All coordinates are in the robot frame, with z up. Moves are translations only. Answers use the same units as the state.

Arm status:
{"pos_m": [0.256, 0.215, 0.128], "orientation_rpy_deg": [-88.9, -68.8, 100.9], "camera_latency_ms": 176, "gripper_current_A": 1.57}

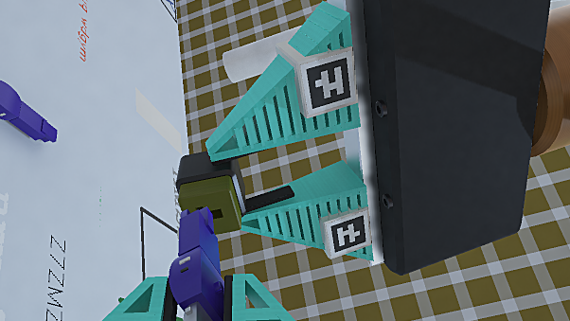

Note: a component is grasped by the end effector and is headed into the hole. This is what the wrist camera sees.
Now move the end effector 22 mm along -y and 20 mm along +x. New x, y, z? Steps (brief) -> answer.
Now at [0.256, 0.215, 0.128]
Move by [0.020, -0.022, 0.000]
x: 0.256 + 0.020 = 0.276
y: 0.215 - 0.022 = 0.193
z: 0.128 + 0.000 = 0.128
Final answer: [0.276, 0.193, 0.128]
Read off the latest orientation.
[-88.9, -68.8, 100.9]
